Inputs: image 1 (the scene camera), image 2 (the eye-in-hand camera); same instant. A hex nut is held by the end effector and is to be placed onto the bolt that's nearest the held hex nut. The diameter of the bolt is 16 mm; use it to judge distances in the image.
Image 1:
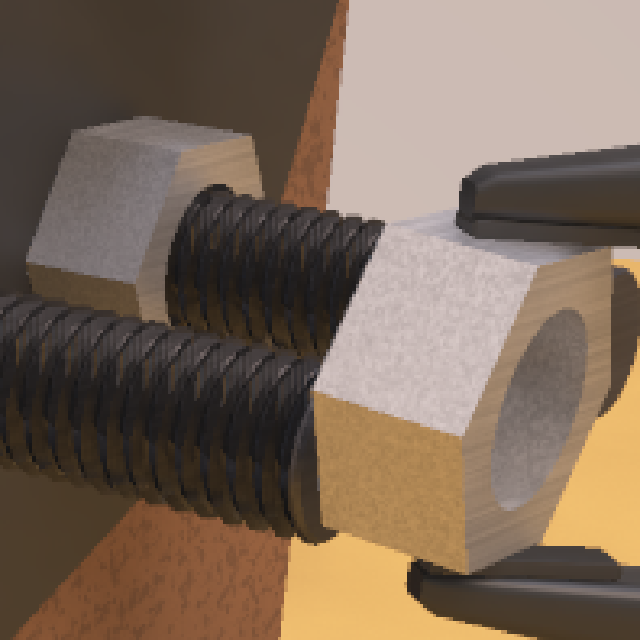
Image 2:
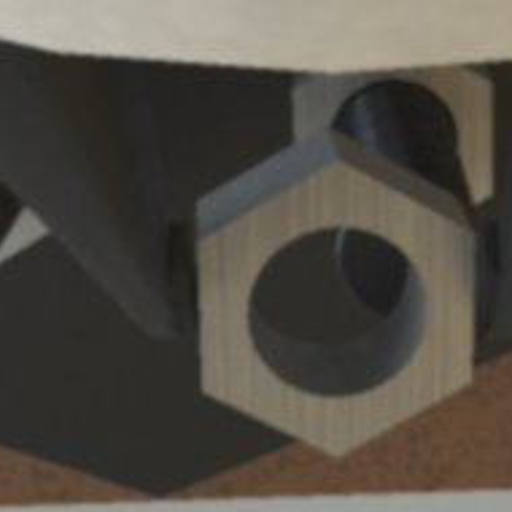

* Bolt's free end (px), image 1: [341, 456]
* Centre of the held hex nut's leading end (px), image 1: [391, 364]
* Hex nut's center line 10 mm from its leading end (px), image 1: [500, 397]
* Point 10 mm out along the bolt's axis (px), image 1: [448, 481]
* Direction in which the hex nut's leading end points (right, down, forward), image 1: [-0.82, -0.33, 0.48]
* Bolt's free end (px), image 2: [410, 254]
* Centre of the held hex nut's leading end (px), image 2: [325, 267]
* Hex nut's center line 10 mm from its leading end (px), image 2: [334, 300]
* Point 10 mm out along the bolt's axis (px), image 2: [414, 286]
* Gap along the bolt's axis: 4 mm
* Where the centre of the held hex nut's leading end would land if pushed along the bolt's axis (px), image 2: [325, 256]
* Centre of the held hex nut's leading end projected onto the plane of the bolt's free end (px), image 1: [353, 356]

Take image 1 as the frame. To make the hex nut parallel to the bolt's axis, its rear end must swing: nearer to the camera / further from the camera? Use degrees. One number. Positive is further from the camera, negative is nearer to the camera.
-1

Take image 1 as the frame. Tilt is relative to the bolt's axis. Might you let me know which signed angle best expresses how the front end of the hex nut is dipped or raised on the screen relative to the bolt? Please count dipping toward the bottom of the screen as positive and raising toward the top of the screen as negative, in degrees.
-5°

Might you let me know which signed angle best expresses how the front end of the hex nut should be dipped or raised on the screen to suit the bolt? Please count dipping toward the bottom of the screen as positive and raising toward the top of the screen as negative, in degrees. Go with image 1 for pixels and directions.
+5°

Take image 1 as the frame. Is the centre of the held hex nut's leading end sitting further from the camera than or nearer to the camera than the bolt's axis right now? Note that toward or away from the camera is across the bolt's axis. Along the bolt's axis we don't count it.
Nearer

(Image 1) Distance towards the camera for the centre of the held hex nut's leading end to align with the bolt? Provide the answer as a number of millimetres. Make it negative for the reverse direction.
-2
